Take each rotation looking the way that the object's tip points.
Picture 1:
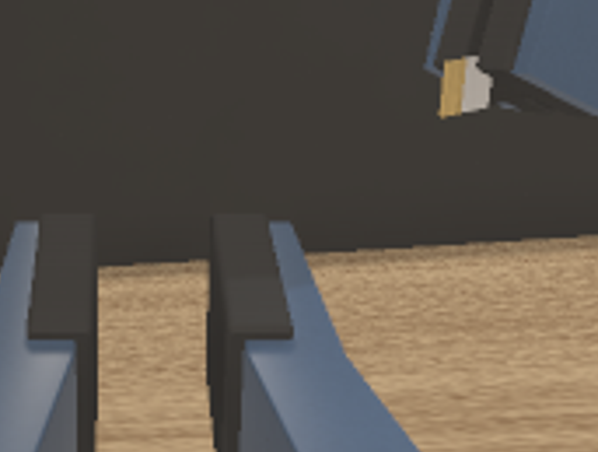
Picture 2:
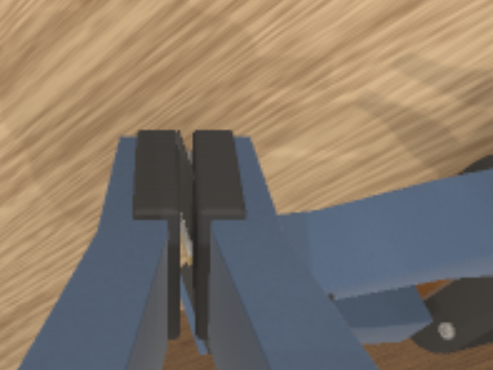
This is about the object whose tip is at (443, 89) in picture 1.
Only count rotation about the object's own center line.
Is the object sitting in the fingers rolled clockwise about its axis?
no
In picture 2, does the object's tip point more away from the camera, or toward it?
away
